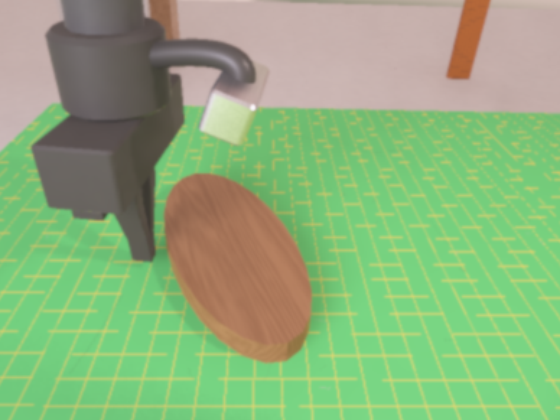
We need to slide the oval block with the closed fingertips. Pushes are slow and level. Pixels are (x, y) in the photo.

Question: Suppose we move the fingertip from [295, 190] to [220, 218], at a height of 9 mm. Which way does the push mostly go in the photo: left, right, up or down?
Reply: left

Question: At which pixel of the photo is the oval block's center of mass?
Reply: [230, 246]

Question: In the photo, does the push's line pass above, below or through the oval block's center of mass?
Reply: Above it

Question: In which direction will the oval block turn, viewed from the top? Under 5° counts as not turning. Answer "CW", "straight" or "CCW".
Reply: CCW
